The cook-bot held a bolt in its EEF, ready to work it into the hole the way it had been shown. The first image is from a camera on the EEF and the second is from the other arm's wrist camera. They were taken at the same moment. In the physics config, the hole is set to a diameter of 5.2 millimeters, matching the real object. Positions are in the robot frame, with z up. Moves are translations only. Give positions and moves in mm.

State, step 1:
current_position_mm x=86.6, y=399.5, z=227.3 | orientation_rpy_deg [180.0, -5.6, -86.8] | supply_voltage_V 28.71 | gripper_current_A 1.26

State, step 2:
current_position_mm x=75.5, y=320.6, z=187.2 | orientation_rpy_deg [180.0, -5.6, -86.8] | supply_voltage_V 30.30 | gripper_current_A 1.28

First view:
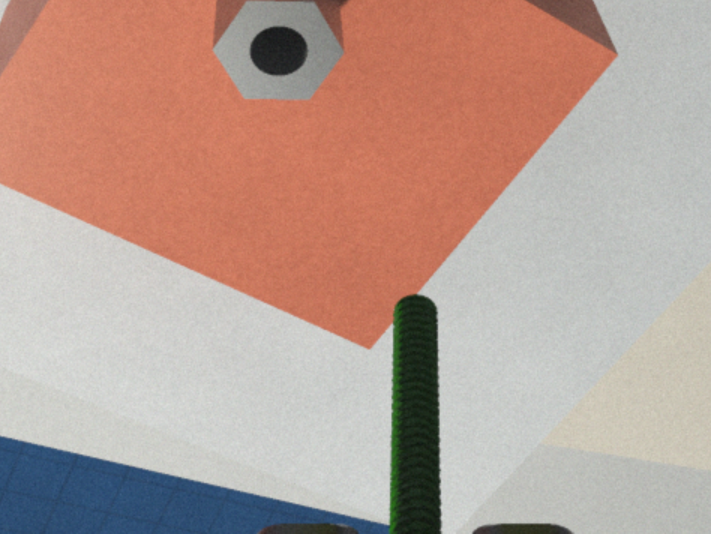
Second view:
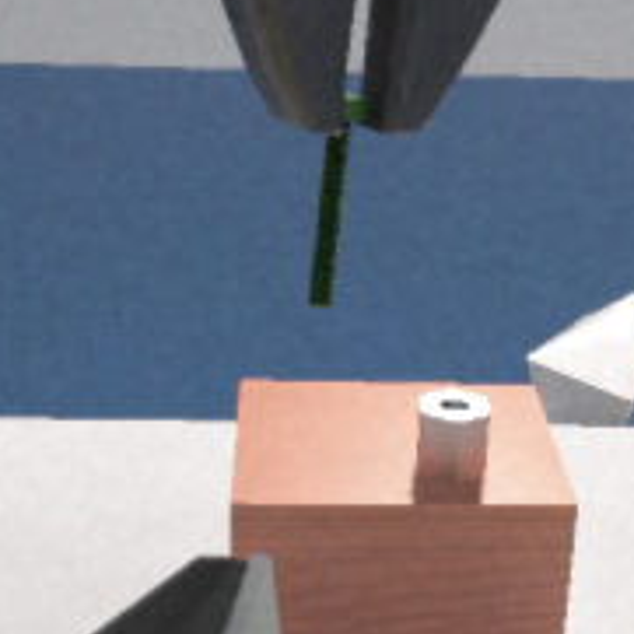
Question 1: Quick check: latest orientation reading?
[180.0, -5.6, -86.8]
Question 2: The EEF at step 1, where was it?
x=86.6, y=399.5, z=227.3
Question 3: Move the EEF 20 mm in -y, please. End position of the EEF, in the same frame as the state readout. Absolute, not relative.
x=75.5, y=300.6, z=187.2
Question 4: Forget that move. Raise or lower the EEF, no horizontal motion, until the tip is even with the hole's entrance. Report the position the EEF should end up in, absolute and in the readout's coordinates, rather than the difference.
x=75.5, y=320.6, z=175.1
